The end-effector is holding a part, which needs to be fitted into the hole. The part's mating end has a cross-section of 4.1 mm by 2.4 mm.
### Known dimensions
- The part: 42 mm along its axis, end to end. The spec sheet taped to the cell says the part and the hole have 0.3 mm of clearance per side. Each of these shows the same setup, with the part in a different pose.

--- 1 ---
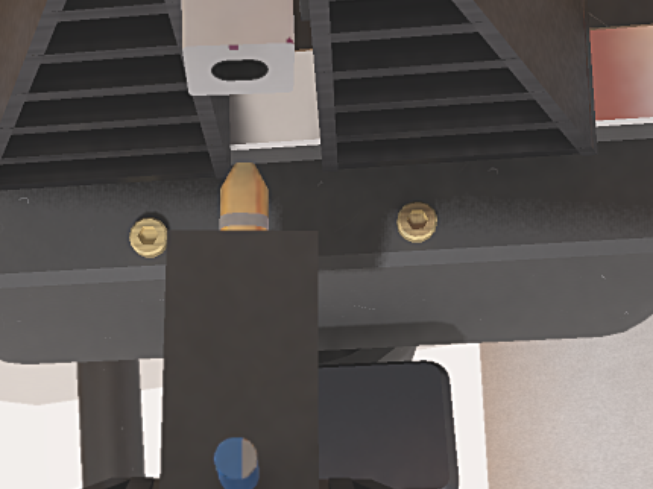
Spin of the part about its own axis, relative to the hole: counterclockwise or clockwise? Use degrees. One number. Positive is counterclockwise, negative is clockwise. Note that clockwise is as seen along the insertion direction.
0
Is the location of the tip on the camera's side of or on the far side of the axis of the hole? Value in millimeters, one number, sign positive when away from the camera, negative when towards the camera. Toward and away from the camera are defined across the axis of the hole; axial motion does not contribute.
5.6
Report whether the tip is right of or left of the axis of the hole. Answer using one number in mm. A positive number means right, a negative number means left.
0.2
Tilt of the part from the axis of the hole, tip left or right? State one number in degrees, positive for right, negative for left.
2
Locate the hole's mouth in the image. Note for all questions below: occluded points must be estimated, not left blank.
[239, 70]

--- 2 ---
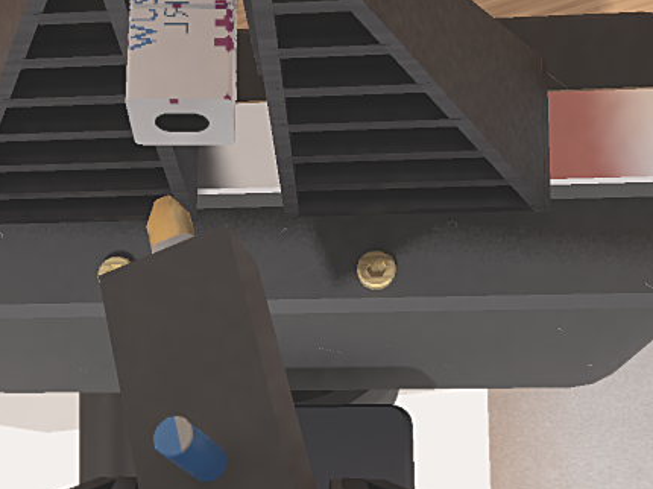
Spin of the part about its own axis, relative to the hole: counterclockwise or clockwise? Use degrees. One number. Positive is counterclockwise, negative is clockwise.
19
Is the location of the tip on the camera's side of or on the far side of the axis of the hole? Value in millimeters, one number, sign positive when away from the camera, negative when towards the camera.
7.0
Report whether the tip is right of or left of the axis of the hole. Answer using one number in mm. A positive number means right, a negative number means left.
-1.4
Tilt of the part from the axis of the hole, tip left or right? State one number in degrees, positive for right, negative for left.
-12
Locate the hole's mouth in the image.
[182, 122]

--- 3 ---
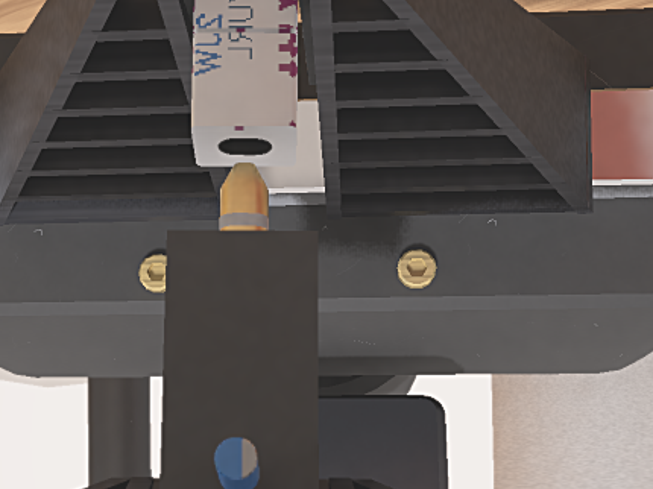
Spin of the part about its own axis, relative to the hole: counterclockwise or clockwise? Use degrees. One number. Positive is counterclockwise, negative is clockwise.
0
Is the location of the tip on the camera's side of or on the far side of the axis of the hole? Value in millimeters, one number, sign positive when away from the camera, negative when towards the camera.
0.0
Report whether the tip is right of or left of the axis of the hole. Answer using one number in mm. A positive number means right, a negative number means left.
0.0
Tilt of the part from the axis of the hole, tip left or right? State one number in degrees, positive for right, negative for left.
0
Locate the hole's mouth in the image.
[245, 146]

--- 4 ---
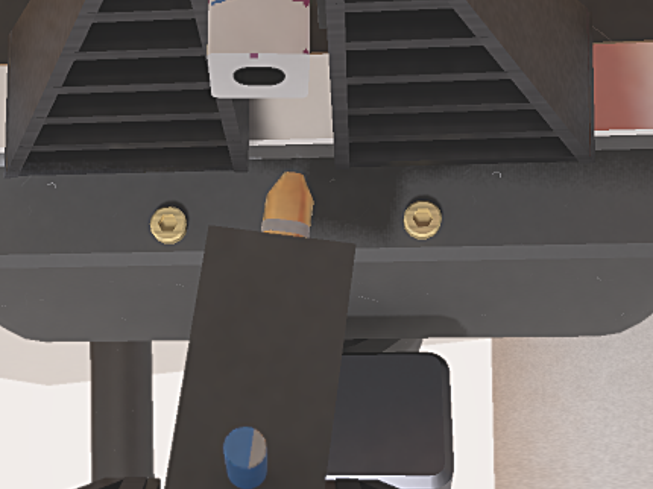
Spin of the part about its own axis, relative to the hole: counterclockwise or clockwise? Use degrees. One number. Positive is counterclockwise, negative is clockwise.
0
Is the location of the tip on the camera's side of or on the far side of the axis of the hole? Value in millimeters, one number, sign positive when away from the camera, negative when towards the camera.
0.2
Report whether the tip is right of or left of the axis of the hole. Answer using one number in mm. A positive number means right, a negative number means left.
3.0
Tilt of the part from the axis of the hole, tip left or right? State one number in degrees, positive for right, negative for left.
8
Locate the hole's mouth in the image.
[259, 76]
